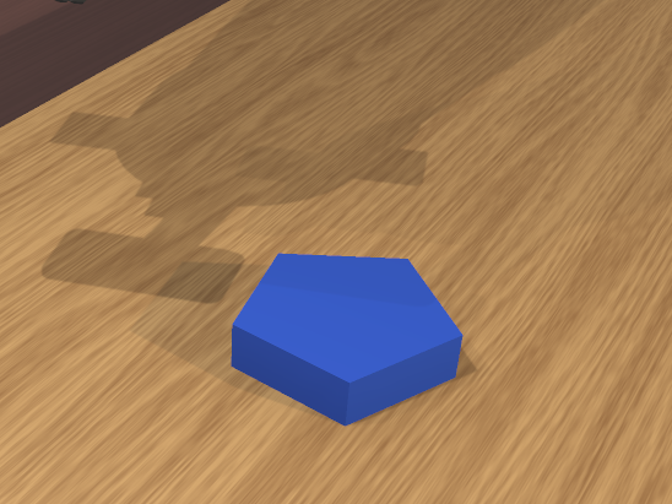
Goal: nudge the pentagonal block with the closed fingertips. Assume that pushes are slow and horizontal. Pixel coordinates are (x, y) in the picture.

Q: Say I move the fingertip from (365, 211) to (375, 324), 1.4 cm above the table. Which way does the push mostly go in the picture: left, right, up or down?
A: down

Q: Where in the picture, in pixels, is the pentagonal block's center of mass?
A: (343, 329)

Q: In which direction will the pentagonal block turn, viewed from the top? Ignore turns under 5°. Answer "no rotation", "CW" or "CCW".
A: CW
